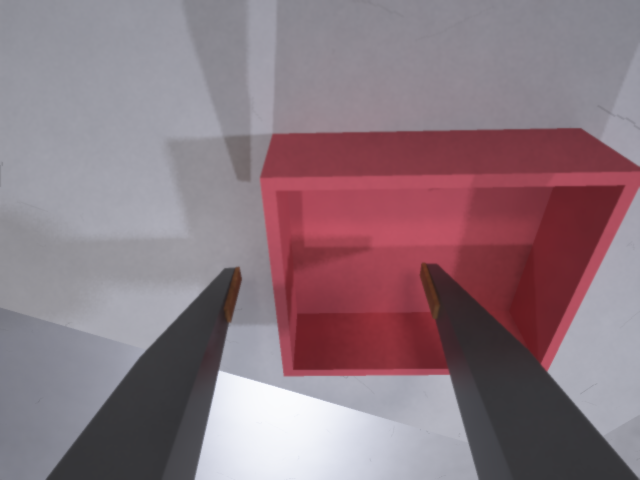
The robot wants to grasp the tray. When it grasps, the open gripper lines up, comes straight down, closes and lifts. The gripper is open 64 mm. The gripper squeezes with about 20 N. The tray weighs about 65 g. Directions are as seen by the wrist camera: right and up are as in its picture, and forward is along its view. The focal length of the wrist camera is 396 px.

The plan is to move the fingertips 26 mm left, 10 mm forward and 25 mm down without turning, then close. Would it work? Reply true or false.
true

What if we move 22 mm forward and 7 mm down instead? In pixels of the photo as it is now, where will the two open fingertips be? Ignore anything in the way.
(251, 284) and (406, 281)

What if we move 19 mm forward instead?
(250, 268) and (408, 265)
